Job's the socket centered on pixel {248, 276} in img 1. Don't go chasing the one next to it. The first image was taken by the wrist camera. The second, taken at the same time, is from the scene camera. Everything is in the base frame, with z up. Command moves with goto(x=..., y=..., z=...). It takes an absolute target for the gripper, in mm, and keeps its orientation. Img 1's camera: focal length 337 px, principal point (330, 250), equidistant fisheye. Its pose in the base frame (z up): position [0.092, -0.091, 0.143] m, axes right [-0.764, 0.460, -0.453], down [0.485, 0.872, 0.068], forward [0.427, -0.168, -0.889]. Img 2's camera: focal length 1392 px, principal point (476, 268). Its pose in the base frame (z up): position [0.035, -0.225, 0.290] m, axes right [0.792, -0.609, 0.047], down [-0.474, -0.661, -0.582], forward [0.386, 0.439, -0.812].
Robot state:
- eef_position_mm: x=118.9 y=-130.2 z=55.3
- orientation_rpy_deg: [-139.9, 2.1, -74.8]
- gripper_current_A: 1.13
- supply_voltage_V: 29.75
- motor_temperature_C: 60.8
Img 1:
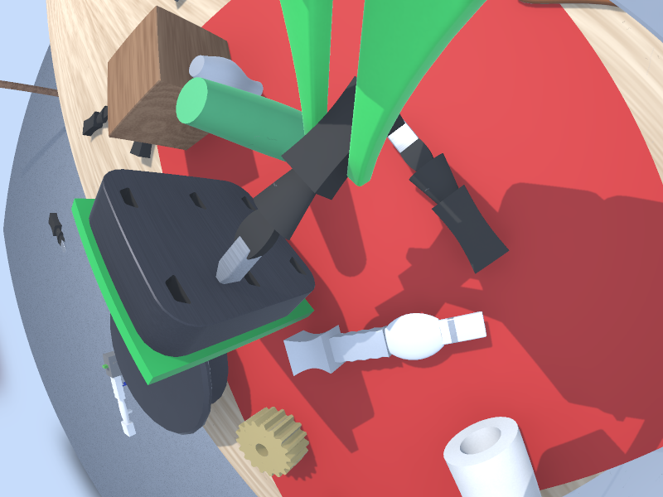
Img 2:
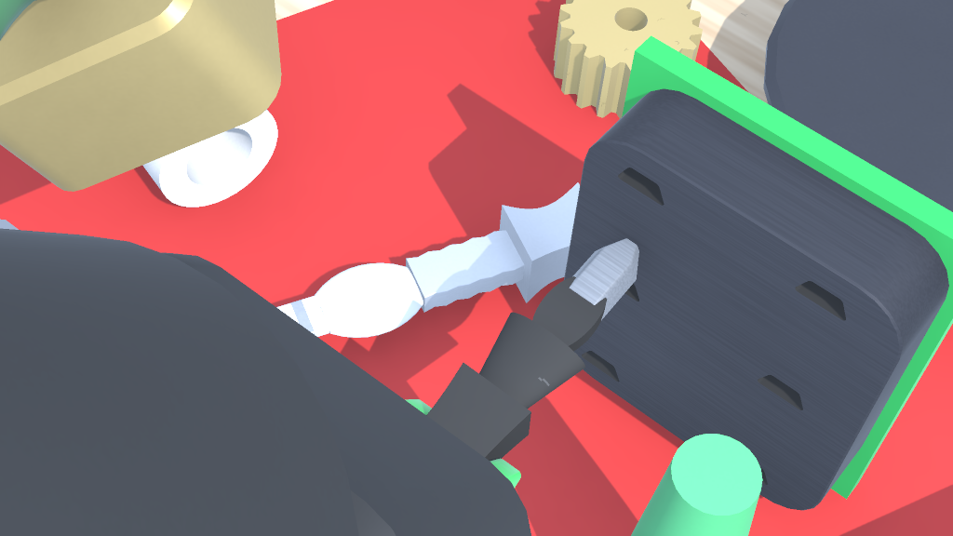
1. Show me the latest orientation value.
[-139.9, 2.1, -74.8]

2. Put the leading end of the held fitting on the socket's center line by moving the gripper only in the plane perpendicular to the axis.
goto(x=118.7, y=-129.5, z=40.9)
